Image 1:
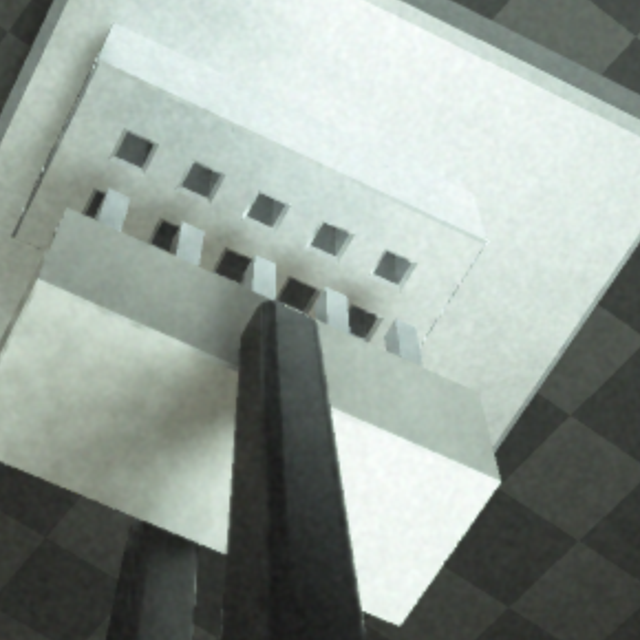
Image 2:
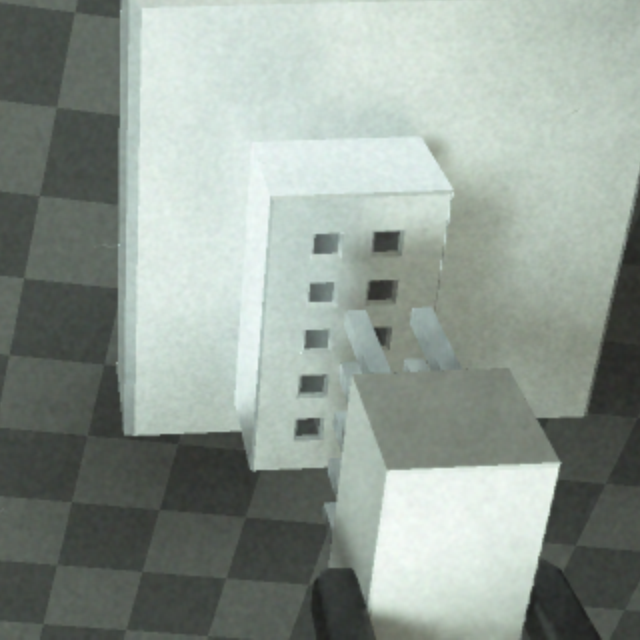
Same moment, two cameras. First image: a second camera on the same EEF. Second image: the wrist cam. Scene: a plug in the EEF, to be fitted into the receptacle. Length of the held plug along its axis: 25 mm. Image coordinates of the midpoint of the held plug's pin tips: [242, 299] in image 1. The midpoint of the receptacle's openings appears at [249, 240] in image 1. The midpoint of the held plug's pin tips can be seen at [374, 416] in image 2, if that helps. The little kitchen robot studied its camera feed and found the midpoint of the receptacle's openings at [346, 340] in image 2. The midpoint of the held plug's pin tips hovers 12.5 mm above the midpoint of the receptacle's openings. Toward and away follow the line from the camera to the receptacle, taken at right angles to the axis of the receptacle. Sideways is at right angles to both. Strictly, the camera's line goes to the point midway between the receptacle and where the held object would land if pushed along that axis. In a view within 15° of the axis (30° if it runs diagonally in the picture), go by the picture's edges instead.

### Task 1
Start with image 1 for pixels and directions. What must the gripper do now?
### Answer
It's lined up and straight, so push it straight in.
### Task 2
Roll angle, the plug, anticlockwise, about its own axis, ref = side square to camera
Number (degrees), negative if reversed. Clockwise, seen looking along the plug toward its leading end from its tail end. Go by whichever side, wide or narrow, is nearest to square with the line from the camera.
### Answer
-22
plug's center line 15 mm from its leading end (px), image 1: [235, 389]
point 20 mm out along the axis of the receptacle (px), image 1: [243, 343]
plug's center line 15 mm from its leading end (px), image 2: [415, 525]
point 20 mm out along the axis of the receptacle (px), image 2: [394, 465]
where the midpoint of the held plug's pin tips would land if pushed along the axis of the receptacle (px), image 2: [346, 342]
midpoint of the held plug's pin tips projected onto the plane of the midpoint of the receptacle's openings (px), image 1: [246, 239]
